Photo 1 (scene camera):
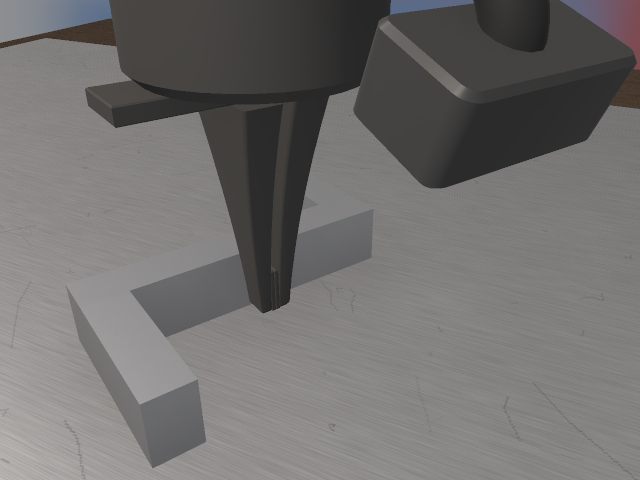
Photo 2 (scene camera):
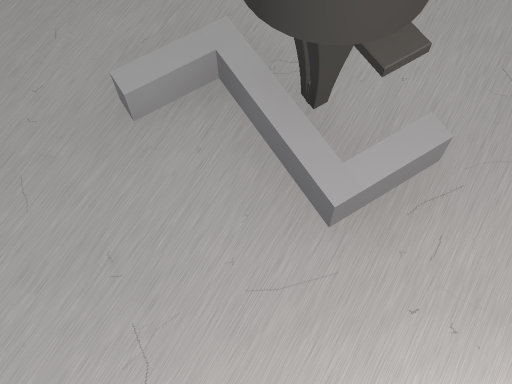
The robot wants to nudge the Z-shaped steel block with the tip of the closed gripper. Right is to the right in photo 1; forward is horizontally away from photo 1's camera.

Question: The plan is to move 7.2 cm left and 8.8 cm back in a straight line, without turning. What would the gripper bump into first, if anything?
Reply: The Z-shaped steel block
